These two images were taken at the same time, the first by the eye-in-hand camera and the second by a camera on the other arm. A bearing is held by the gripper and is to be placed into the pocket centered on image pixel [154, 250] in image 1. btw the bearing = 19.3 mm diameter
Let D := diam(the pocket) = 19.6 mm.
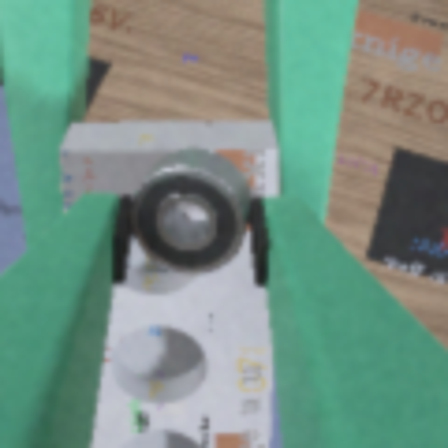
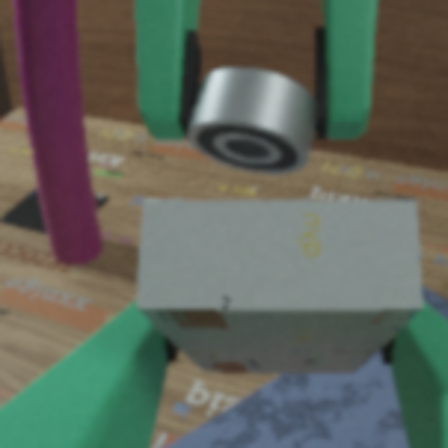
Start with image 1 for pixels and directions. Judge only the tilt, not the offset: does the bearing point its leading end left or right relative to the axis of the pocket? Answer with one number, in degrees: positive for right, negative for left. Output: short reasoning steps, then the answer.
Leading end at (197, 200)
10 mm back along its center line: (185, 225)
If it were straight, that would be at (197, 226)
The difference has a component of 11.8 px left
At about 6.27 px/mm, that's 11.8 / 6.27 = 1.9 mm
Its back end leans asin(1.9 / 10) = 11° that way, so its leading end points right
=> 11
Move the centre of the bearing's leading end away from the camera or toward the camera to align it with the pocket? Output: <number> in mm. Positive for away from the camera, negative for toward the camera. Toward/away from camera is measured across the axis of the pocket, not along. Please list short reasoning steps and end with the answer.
Image 1: leading end at (197, 200), pocket at (154, 250)
Image 2: leading end at (247, 149), pocket at (298, 239)
Let g be the gap along the axis, d the offset away from image 1's camera, and s the offset to the right in image 1
s ≈ 7.1 mm
In image 1 it looks -9.2 mm out along the axis: 0.46 g + 0.89 d - 0.04 s = -9.2
In image 2 it looks 14.1 mm out along the axis: 0.96 g - 0.29 d - 0.01 s = 14.1
Solving: g = 10.2 mm, d = -15.3 mm
=> 15.3
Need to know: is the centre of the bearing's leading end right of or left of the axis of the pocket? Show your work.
Leading end at (197, 200), pocket at (154, 250)
Gap along the axis ≈ 10.2 mm
Pushed straight in, it lands at (197, 178)
Its miss has a component of 38.8 px right
Scale that way ≈ 5.43 px/mm
Offset = 38.8 / 5.43 = 7.1 mm
=> right
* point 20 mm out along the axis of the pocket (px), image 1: (148, 304)
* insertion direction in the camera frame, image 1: [0.00, -0.26, 0.97]
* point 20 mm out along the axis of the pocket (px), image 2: (297, 133)
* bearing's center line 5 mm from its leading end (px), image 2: (253, 121)
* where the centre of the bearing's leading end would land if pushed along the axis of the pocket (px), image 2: (245, 211)
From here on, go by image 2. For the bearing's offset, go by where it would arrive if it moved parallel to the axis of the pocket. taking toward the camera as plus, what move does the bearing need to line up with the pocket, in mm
-14.6 mm
